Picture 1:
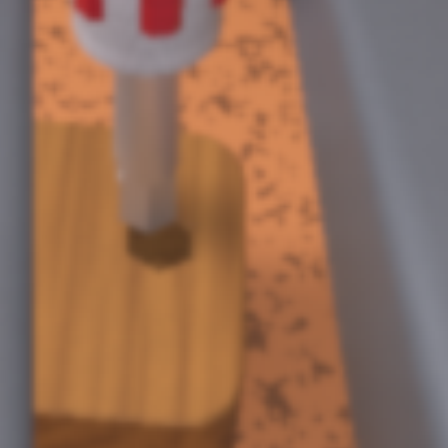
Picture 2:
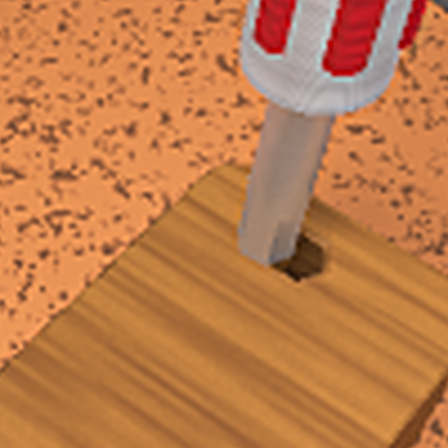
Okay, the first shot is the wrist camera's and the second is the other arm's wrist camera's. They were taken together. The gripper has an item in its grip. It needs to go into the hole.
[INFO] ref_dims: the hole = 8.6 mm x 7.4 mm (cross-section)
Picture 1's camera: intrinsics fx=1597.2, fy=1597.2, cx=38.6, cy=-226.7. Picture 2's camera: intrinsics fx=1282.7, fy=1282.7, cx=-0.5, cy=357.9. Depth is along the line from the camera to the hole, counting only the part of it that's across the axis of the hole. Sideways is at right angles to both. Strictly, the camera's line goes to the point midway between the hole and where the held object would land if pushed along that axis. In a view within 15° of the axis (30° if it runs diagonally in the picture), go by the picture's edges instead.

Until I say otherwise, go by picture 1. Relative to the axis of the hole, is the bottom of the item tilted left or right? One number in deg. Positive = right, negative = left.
+2
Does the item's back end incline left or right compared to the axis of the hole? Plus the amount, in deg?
2 degrees left
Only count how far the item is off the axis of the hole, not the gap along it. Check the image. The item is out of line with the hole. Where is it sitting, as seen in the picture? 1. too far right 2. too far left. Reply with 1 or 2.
2
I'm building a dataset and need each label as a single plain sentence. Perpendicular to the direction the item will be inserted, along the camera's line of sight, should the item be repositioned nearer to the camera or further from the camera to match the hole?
It should be repositioned nearer to the camera.
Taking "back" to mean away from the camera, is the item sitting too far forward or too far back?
too far back
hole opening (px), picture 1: [161, 238]
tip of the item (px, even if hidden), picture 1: [147, 209]
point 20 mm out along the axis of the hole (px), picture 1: [169, 134]
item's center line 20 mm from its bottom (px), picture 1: [147, 105]
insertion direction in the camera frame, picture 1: [0.00, 0.80, 0.60]
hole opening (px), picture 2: [298, 252]
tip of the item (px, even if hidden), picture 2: [264, 244]
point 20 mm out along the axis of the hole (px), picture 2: [331, 150]
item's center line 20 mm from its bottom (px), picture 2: [291, 146]
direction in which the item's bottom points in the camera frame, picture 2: [0.01, 0.53, 0.85]
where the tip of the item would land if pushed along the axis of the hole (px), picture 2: [264, 245]
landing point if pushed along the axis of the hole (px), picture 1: [146, 210]
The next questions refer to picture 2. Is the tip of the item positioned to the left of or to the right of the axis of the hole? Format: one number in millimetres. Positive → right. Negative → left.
-4.7
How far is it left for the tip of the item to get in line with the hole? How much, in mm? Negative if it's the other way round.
-4.7
